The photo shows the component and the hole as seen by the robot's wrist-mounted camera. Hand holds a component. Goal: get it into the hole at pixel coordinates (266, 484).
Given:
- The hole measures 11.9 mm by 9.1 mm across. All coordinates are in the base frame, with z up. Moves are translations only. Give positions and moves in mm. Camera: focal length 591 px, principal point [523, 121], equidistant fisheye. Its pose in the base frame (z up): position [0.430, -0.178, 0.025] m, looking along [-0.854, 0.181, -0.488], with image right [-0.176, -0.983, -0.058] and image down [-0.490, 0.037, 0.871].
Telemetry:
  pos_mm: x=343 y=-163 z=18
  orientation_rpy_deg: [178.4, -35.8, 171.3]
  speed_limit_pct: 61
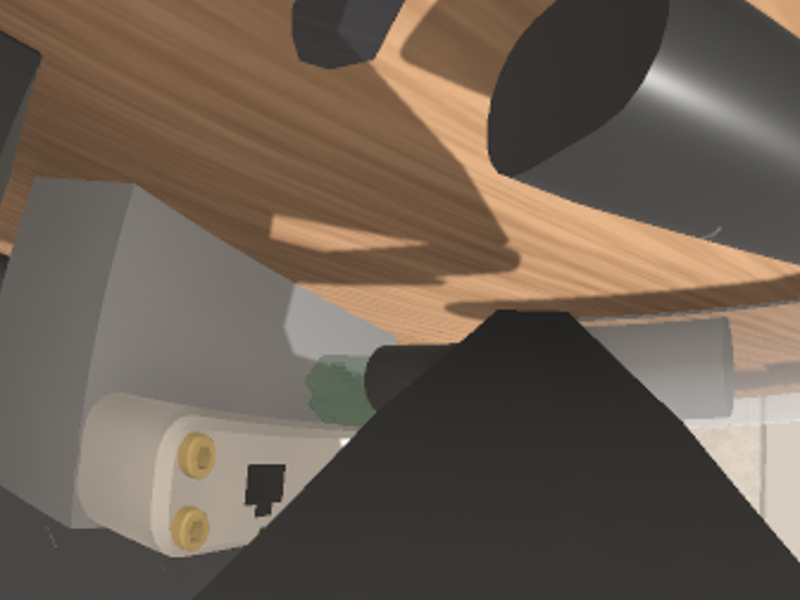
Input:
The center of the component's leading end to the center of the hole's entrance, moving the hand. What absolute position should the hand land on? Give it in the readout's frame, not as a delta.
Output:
x=353 y=-159 z=36

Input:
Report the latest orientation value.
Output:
[178.4, -35.8, 171.3]
